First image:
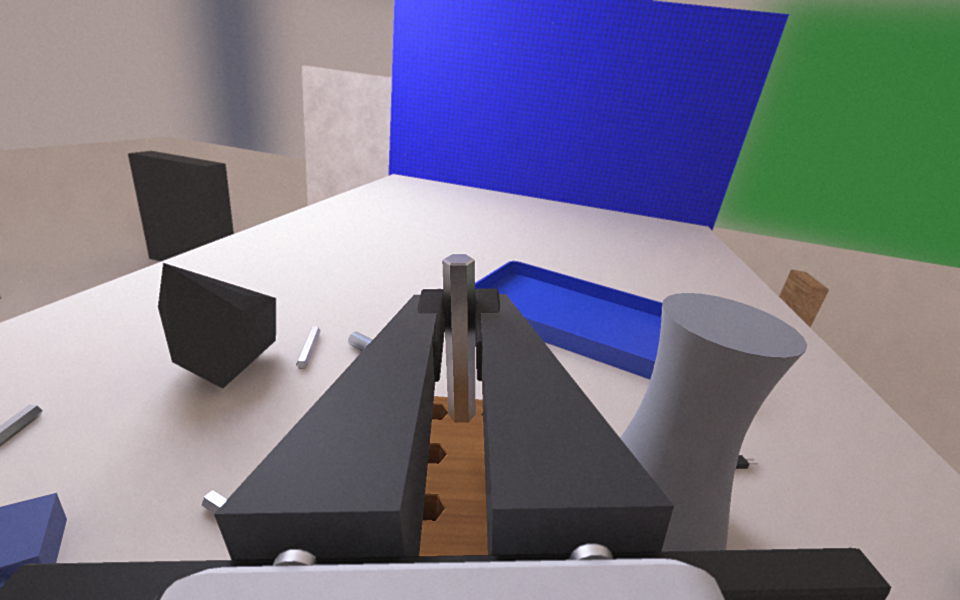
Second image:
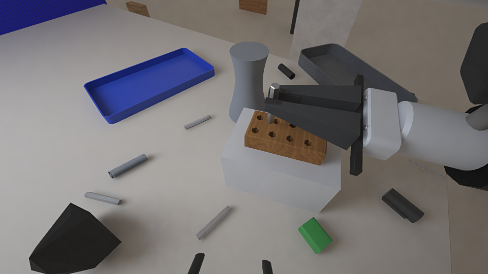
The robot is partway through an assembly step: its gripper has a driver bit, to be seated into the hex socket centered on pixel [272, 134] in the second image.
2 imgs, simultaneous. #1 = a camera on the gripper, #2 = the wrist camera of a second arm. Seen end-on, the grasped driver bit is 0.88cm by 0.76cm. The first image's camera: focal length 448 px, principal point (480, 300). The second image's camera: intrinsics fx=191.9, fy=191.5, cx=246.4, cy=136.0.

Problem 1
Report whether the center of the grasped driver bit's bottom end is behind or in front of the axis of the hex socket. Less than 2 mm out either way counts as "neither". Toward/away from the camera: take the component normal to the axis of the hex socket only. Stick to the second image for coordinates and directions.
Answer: Behind

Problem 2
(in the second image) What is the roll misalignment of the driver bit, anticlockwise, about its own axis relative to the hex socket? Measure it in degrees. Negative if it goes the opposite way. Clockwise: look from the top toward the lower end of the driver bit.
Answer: -1

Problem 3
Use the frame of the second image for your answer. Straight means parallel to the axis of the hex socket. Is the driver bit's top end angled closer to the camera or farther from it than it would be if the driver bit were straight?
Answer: It's angled closer to the camera.

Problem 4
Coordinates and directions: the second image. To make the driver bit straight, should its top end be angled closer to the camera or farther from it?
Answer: It should be angled farther from the camera.

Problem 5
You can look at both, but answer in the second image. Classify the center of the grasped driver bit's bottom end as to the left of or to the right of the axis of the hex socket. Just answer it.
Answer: Left

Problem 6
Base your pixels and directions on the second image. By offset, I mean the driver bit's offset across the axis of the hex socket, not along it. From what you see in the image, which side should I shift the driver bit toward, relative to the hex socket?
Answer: The right
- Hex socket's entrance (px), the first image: (432, 452)
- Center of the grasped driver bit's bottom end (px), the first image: (462, 415)
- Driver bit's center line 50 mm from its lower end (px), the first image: (458, 270)
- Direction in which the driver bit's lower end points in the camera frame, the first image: [0.00, 0.90, 0.44]
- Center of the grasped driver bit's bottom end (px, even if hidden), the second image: (270, 121)
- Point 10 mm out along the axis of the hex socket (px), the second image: (273, 128)
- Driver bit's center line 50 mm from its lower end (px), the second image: (275, 88)
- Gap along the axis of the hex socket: 11 mm
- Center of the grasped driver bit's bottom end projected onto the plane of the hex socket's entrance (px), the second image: (269, 127)
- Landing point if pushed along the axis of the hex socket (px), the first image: (458, 441)

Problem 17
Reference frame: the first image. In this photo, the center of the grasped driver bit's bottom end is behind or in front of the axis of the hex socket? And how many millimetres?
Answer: Behind, 6 mm

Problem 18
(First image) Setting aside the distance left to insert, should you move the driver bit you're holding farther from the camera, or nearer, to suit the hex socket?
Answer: Nearer
